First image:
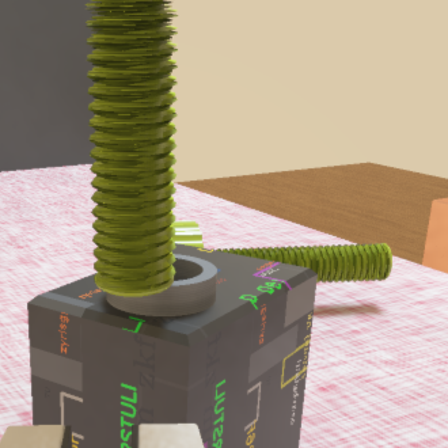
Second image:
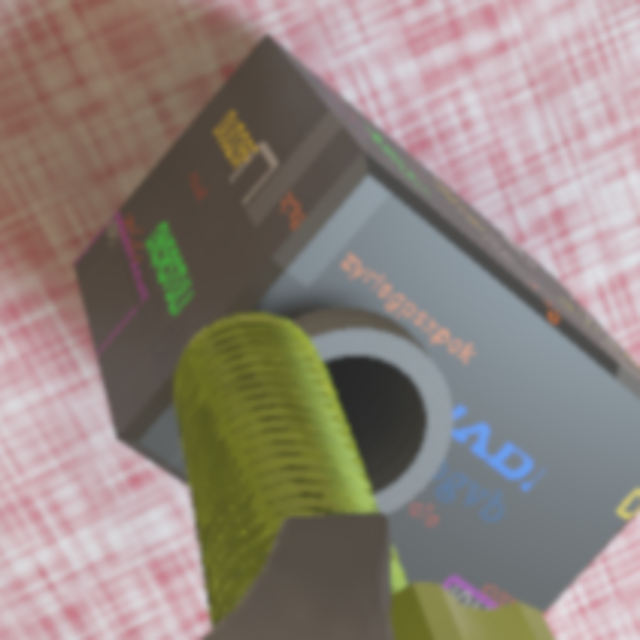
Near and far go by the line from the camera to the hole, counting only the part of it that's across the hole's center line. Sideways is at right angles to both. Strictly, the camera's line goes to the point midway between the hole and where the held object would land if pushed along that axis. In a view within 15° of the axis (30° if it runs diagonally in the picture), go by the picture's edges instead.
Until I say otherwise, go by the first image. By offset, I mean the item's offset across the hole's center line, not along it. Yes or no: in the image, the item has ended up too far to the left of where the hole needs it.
Yes
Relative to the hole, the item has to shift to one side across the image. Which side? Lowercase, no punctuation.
right
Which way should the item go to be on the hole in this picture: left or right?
right
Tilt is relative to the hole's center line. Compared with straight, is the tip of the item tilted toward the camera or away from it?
The tip is tilted 4° away from the camera.
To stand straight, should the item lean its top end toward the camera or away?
away
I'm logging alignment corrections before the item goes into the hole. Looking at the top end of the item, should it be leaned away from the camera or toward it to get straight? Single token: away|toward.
away
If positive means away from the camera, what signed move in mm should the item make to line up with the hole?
+14.2 mm
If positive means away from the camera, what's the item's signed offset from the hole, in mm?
-14.2 mm
